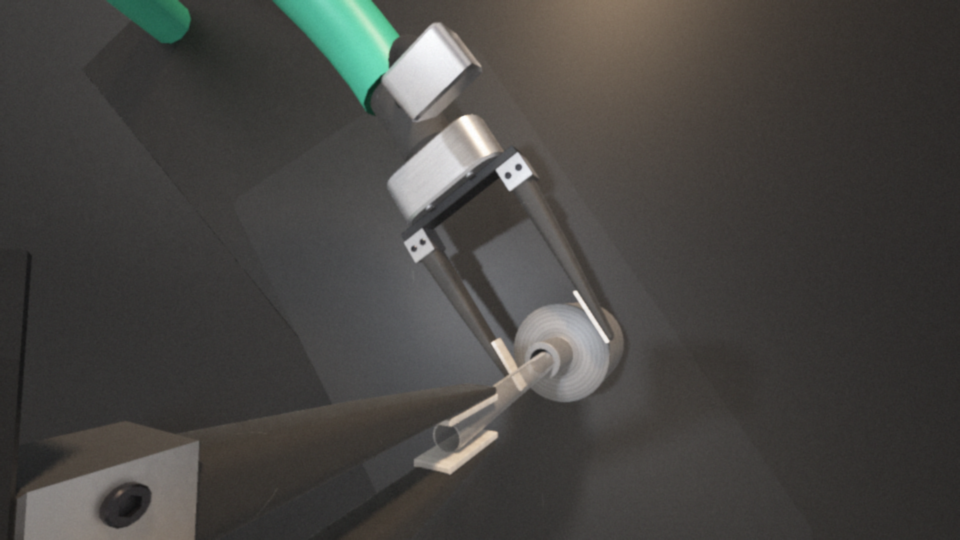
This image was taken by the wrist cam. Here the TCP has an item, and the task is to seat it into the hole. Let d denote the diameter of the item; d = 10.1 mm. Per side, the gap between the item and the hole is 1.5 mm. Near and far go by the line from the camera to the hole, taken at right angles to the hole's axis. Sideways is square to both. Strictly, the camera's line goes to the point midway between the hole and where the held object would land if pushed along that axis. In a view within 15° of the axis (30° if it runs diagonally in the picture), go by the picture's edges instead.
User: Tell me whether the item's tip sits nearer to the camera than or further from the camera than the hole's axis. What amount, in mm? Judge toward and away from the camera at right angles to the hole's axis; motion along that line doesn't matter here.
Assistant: 2 mm nearer
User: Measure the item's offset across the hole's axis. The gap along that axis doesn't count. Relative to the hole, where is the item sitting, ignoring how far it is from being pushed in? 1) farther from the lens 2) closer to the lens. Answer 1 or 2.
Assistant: 2
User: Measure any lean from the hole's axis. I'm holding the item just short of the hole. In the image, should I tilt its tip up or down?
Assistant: Down
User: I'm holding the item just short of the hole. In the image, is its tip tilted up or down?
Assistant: Up
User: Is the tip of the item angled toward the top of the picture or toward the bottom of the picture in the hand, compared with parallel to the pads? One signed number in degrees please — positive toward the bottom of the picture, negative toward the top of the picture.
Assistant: -5
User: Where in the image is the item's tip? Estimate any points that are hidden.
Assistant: [544, 361]
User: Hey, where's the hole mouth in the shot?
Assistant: [541, 360]
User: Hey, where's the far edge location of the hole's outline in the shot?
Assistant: [531, 365]
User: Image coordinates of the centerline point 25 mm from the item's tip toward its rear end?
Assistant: [529, 373]
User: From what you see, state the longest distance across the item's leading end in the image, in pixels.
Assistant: 19
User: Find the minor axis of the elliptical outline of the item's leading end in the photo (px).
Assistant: 17
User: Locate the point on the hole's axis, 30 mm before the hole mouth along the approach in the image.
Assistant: [522, 369]
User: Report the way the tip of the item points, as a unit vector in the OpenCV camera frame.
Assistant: [0.43, -0.03, 0.90]
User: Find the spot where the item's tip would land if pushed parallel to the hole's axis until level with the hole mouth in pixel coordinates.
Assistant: [545, 361]
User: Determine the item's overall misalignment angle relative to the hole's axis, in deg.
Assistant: 5
